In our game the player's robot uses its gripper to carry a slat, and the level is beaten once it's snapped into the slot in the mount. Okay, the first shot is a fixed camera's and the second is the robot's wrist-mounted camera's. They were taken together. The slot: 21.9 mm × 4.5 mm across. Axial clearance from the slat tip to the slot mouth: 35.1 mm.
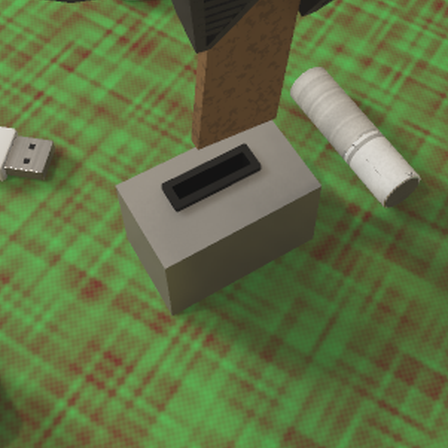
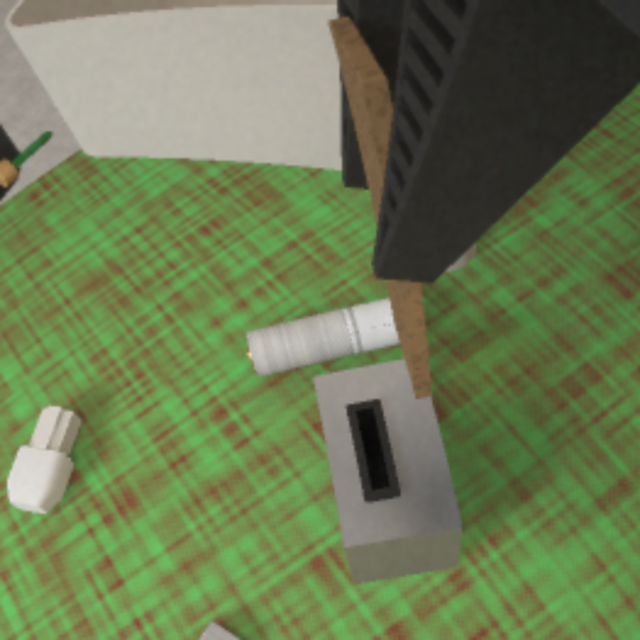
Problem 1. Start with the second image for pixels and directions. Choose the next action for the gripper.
Swing the slat's tail end 6° towards the camera, pivoting on its tip. Shift the slat 11.1 mm left and 1.6 mm towards the camera. Then push it straight in.
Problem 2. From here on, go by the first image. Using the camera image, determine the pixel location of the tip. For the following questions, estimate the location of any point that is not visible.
(234,129)
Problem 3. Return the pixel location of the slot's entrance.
(211,175)
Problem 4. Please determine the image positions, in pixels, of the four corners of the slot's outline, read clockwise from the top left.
(171,186), (242,151), (251,163), (179,199)
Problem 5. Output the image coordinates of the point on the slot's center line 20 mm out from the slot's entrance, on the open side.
(209,132)
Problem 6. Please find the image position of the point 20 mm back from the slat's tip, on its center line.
(243,69)
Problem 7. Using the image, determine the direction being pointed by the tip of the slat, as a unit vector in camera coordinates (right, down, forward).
[-0.13, 0.62, 0.77]
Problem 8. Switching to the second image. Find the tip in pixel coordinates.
(412,358)
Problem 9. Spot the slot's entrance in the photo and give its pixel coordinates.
(372,447)
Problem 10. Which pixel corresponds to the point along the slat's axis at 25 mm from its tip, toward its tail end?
(399,268)
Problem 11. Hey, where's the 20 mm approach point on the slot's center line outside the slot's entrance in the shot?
(365,407)
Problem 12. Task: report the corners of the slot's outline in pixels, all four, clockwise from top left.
(355,410), (373,407), (390,487), (371,490)
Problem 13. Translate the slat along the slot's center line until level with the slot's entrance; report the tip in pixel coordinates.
(417,438)
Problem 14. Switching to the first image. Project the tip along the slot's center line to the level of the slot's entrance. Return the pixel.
(234,205)
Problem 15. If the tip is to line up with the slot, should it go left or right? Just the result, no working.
Left
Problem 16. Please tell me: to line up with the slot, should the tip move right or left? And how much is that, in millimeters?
5.8 mm left
